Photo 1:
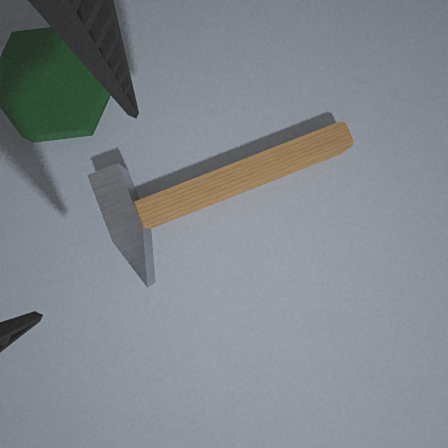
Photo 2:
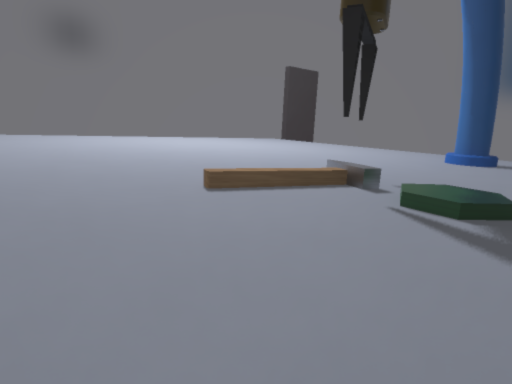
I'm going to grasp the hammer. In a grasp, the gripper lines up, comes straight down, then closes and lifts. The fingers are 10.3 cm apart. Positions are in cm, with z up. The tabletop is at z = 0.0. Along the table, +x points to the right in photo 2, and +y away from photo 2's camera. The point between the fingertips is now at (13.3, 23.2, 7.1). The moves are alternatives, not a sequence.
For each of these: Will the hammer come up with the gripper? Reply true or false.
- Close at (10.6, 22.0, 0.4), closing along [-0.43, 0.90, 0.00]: true
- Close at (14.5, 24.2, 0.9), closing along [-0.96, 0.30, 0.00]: true
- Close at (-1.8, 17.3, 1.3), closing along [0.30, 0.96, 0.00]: false
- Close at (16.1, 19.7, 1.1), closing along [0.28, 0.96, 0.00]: false
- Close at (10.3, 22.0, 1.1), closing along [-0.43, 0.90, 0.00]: true
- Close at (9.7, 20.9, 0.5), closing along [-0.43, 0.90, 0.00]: true
